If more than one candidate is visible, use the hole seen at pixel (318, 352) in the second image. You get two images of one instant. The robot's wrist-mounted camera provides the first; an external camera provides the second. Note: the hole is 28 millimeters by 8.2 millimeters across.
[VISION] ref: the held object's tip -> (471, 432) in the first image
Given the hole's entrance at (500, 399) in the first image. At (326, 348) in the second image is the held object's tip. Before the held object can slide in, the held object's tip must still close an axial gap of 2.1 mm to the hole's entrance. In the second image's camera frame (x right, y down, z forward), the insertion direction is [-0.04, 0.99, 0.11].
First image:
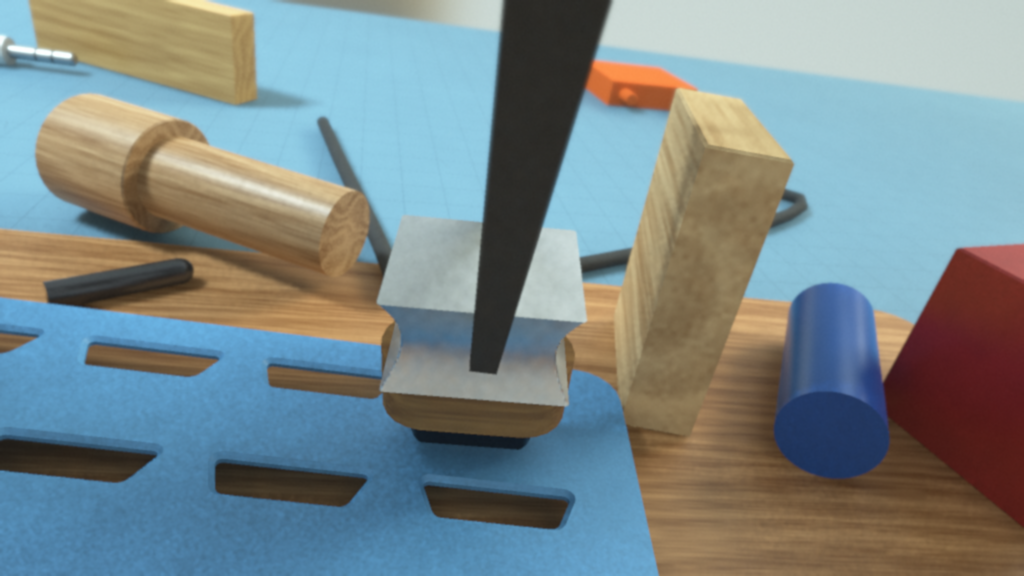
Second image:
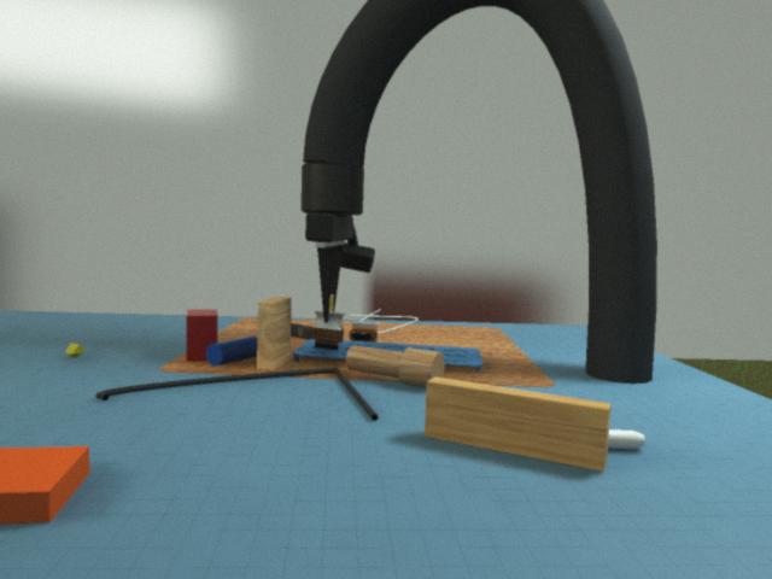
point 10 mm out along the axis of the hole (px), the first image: (506, 363)
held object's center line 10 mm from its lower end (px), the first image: (474, 397)
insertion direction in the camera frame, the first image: [-0.15, 0.86, 0.49]
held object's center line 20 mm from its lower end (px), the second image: (328, 331)
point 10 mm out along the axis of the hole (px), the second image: (319, 343)
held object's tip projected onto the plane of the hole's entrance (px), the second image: (326, 350)
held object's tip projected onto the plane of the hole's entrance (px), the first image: (469, 439)
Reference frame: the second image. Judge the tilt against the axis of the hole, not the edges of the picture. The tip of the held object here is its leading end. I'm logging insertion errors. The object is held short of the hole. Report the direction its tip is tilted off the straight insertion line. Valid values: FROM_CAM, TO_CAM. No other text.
TO_CAM
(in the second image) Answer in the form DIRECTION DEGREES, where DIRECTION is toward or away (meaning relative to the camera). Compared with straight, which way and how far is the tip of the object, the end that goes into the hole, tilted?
toward 6
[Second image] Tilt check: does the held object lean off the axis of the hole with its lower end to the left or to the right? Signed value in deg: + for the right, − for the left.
-4
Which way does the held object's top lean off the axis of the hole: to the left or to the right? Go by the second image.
right
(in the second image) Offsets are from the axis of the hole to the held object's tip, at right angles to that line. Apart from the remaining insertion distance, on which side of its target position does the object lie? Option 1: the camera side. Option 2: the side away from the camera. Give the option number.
2
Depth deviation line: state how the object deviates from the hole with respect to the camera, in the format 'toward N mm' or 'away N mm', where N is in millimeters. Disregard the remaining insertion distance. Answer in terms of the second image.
away 13 mm
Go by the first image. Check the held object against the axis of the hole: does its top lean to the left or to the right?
left
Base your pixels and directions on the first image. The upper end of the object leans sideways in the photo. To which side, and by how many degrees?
Left, 3°
